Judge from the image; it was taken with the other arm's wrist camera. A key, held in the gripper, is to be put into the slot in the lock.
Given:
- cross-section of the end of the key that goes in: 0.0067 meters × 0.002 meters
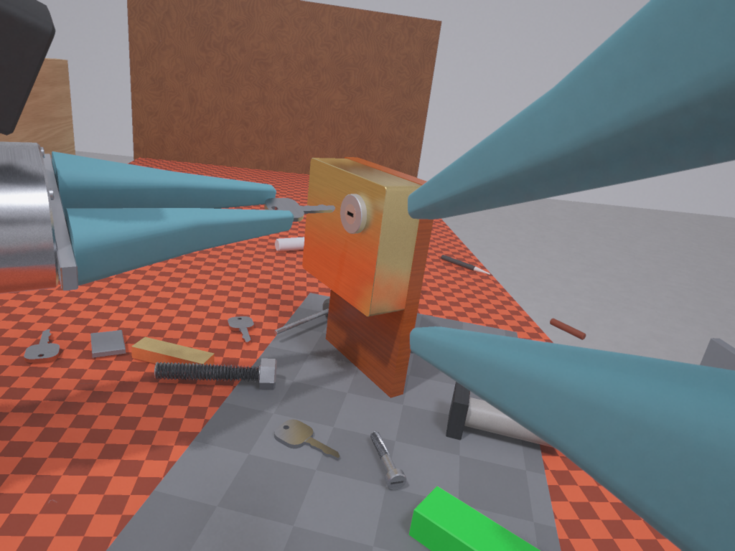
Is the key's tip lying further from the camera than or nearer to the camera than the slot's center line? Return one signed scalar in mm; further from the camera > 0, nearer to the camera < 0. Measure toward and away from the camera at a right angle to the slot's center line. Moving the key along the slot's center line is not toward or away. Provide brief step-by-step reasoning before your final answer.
Tip at (334, 207), slot at (350, 214)
Gap along the axis ≈ 10.7 mm
Pushed straight in, it lands at (348, 207)
Its miss has a component of 1.4 px further from the camera
Scale that way ≈ 0.86 px/mm
Offset = 1.4 / 0.86 = 1.6 mm
So: 1.6
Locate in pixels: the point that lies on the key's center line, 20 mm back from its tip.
(305, 209)
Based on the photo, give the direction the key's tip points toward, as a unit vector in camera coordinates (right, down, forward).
[0.82, -0.11, 0.55]
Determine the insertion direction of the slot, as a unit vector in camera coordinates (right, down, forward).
[0.82, -0.11, 0.55]
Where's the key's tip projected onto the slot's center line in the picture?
(335, 214)
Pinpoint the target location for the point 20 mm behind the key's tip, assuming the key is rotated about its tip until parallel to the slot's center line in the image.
(305, 209)
